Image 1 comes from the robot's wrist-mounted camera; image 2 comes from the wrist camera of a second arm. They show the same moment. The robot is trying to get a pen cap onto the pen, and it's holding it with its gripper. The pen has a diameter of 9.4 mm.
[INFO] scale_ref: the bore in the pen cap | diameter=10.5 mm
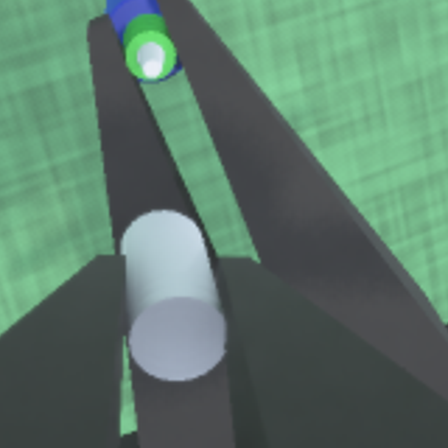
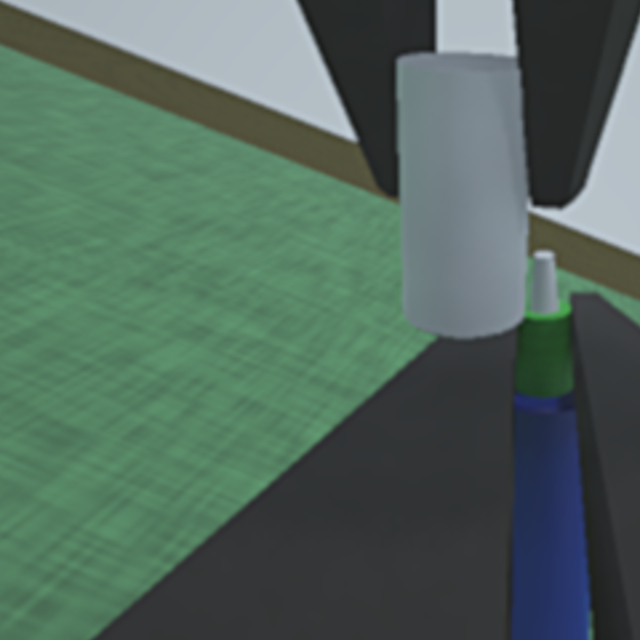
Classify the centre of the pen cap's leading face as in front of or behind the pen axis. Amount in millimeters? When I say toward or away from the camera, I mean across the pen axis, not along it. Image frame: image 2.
in front, 28.6 mm
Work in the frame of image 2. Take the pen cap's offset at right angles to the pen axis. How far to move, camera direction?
28.6 mm away from the camera.
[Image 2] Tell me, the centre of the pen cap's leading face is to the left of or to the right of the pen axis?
left
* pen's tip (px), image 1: (152, 69)
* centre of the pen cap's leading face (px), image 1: (161, 247)
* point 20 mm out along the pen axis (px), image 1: (156, 105)
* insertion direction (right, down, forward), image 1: [-0.01, -0.39, 0.92]
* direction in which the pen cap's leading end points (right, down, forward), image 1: [-0.05, -0.41, 0.91]
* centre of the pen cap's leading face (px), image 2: (464, 312)
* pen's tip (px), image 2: (543, 254)
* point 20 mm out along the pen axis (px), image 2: (544, 120)
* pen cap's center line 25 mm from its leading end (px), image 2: (465, 96)
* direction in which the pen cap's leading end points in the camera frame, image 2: [-0.03, 0.93, 0.37]
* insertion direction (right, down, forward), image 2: [0.00, 0.94, 0.34]
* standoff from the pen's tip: 2.7 mm
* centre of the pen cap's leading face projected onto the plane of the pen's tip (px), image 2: (464, 333)
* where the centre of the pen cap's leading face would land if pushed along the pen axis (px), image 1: (161, 240)
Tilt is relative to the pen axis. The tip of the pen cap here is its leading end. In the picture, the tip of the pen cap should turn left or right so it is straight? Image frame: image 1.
right
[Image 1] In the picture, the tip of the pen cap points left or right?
left
